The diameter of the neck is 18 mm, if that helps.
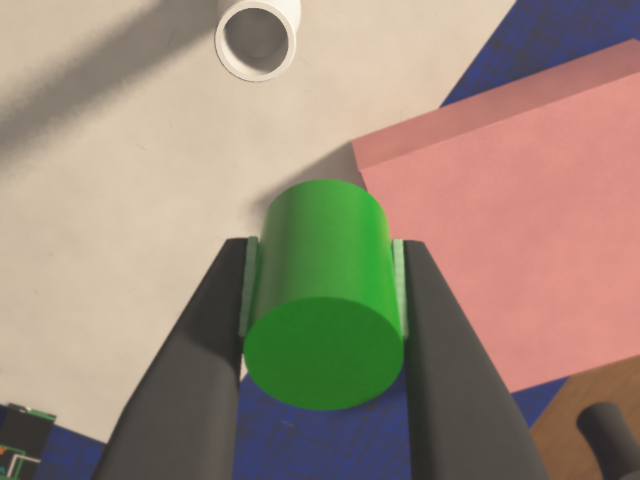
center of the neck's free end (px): [255, 42]
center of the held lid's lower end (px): [325, 233]
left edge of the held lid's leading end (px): [261, 231]
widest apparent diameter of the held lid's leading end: 127 px
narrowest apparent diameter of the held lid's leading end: 103 px
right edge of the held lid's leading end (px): [388, 234]
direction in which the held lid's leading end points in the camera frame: [0.01, -0.59, 0.81]
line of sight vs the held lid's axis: 35 degrees
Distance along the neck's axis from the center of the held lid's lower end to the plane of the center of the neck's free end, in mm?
Hard to tell from nearly end-on: probably 36 to 53 mm. A side view would settle it.
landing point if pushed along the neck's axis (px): [314, 143]
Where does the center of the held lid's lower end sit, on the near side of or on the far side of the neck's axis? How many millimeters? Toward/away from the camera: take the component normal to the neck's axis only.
23.7 mm to the far side
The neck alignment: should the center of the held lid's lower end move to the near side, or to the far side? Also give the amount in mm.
23.7 mm to the near side
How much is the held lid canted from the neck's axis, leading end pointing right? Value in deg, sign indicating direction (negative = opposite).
4
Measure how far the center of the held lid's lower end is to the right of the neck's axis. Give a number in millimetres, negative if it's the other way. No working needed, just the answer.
13.1
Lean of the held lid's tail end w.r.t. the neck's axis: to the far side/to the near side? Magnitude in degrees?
6 degrees to the far side
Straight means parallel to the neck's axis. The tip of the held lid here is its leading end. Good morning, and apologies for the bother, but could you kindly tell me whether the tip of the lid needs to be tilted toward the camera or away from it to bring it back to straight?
Away
